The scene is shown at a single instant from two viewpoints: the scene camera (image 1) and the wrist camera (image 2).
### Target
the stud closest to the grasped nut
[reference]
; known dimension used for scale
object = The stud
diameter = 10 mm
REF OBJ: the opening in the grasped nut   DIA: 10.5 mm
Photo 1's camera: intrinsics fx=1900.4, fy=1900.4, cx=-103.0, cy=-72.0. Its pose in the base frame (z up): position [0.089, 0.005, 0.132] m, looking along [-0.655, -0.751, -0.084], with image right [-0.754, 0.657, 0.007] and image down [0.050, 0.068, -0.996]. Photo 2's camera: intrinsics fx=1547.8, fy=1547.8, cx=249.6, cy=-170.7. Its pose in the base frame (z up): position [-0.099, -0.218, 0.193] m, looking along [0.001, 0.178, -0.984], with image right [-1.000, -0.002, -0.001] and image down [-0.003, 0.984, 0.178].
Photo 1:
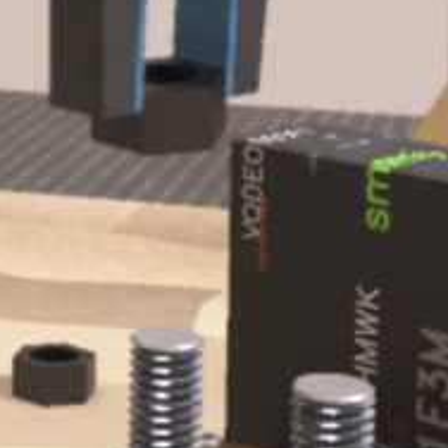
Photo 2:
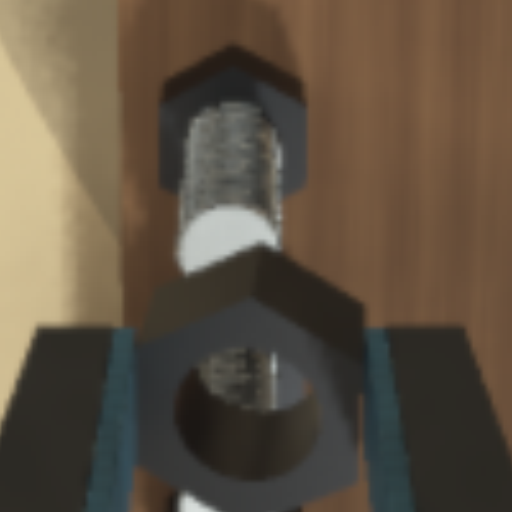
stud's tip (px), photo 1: (167, 335)
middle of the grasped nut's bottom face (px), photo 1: (159, 136)
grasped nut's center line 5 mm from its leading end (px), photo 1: (158, 99)
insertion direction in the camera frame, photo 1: [-0.01, 1.00, 0.08]
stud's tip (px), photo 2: (229, 252)
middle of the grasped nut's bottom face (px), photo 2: (258, 349)
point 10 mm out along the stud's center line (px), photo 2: (227, 304)
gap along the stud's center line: 25.4 mm
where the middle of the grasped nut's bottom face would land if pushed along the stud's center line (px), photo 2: (257, 209)
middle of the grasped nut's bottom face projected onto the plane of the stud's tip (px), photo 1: (155, 324)

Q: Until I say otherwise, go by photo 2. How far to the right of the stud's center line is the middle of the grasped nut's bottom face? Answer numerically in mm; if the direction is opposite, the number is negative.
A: 2.5

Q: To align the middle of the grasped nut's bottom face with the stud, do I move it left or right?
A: left

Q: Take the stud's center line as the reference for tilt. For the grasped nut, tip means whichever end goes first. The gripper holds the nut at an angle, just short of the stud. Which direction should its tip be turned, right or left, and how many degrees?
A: Left, 6 degrees

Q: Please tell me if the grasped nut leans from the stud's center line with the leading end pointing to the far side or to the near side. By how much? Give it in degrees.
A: 3° to the near side

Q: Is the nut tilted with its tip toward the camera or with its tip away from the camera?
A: It's tilted 3° with its tip toward the camera.

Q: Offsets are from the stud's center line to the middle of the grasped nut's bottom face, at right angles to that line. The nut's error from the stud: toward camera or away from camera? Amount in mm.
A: Toward camera, 4.3 mm.

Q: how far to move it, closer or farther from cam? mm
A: farther, 4.3 mm

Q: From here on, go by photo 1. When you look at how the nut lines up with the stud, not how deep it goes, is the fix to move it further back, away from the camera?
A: No

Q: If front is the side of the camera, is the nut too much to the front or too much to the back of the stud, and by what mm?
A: Too much to the back, 4.7 mm.
